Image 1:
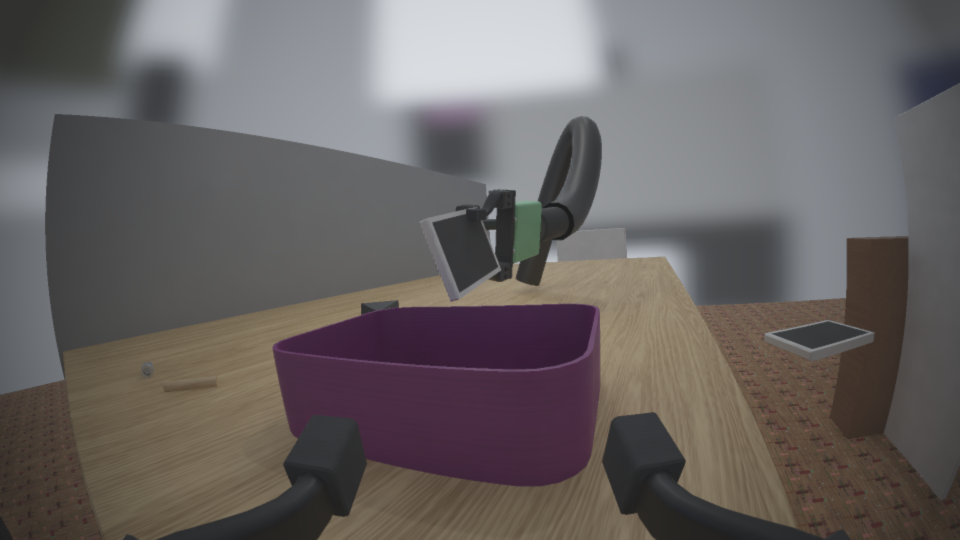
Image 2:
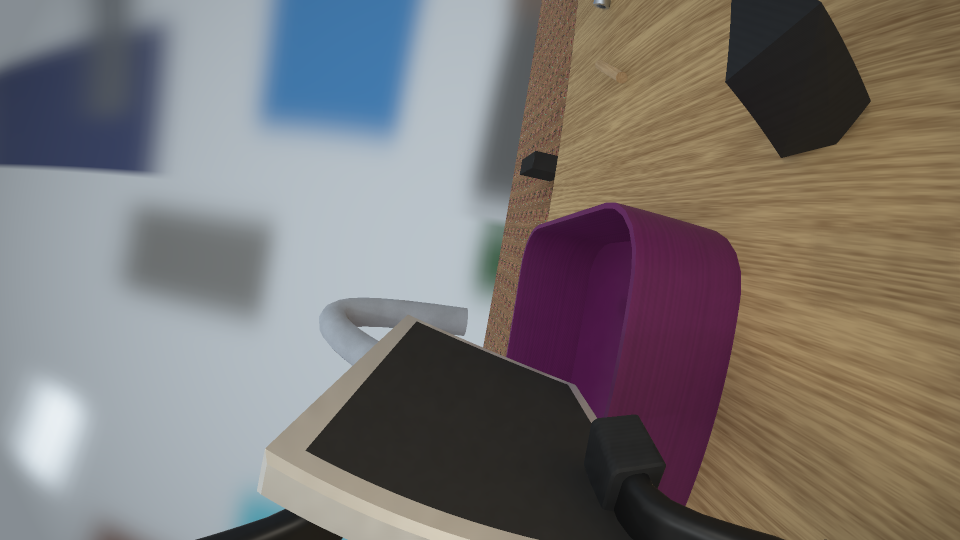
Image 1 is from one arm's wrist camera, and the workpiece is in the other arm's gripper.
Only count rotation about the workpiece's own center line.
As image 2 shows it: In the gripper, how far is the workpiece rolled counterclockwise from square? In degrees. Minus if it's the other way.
-24
